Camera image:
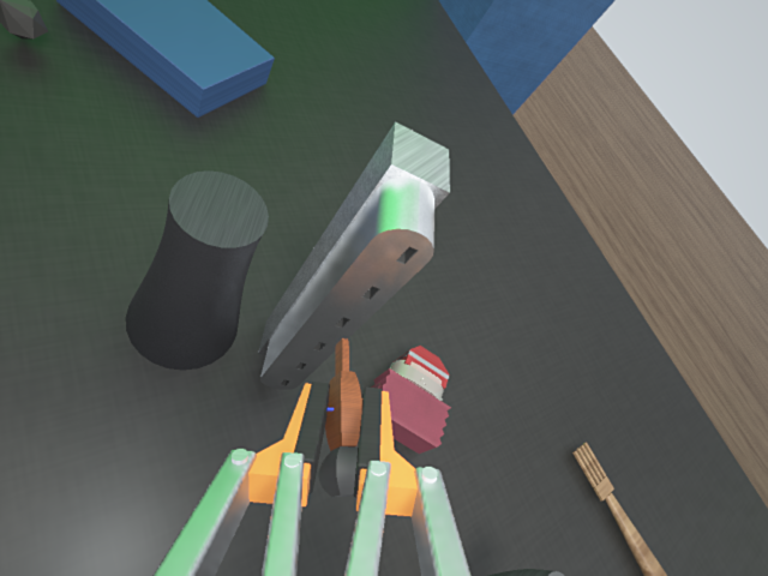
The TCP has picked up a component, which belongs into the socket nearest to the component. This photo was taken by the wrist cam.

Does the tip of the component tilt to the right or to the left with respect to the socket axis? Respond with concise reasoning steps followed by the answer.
Tip at (341, 341)
50 mm back along its center line: (343, 479)
If it were straight, that would be at (323, 476)
The difference has a component of 21.1 px to the right
At about 2.99 px/mm, that's 21.1 / 2.99 = 7.1 mm
Its rear end leans asin(7.1 / 50) = 8° that way, so its tip points to the left
Answer: Left
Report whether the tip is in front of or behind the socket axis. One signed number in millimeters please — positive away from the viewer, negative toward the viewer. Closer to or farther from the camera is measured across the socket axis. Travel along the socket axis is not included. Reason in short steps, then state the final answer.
Tip at (341, 341), socket at (342, 322)
Gap along the axis ≈ 9.7 mm
Pushed straight in, it lands at (344, 320)
Its miss has a component of 2.5 px toward the viewer
Scale that way ≈ 1.22 px/mm
Offset = 2.5 / 1.22 = 2.0 mm
Answer: -2.0
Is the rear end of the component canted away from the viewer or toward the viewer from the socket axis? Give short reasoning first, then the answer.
If it were straight, the component would be seen about 63° from end-on
It's seen about 68° from end-on
Its rear end leans 68 - 63 = 5° away from the viewer, so its tip points toward the viewer
Answer: Away
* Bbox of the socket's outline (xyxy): [335, 317, 350, 328]
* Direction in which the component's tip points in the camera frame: [-0.06, -0.88, 0.48]
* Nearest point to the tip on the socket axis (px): (339, 343)
